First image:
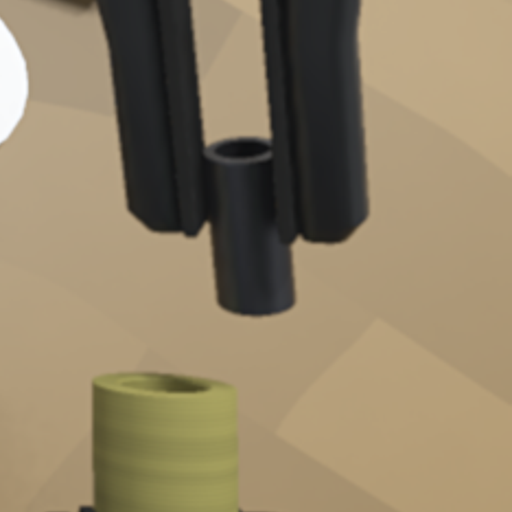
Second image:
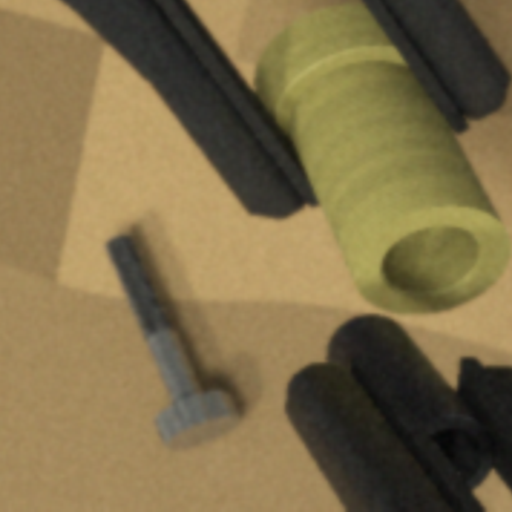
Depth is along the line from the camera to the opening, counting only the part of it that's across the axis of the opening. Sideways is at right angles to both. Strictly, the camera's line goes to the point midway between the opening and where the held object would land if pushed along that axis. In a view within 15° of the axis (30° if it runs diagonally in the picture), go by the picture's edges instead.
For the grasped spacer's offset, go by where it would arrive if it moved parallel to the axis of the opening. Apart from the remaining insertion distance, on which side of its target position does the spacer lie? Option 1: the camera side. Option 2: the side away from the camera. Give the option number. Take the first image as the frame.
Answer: 1
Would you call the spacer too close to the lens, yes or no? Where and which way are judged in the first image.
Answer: Yes
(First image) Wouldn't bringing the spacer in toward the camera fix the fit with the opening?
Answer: No
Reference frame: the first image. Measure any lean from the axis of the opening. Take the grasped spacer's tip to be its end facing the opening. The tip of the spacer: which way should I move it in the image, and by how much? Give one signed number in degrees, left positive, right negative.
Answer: 4°
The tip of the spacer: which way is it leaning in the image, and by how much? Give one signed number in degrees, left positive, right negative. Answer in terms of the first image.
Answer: -4°
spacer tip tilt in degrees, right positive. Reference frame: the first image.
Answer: 4
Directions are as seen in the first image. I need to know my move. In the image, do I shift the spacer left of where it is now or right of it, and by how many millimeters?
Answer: Left of it, 8 mm
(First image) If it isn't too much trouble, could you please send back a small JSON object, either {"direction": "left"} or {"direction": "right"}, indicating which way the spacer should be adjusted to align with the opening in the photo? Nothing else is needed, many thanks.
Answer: {"direction": "left"}
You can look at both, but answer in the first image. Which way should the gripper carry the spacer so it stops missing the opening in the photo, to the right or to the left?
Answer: It should carry it to the left.
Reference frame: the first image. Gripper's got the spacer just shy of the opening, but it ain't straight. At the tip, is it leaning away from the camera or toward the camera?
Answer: Away
